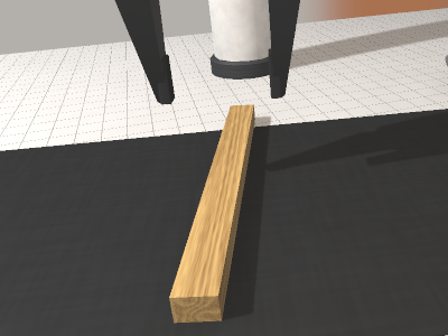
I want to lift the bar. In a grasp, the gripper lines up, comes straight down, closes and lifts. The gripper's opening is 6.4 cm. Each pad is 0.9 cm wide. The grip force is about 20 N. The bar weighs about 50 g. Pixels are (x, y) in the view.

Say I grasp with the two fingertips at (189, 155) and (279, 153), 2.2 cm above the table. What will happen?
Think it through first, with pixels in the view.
Way in: clear.
Between the pads: nothing. They close 0.7 cm short of it.
Answer: The fingers miss it, and close on air.
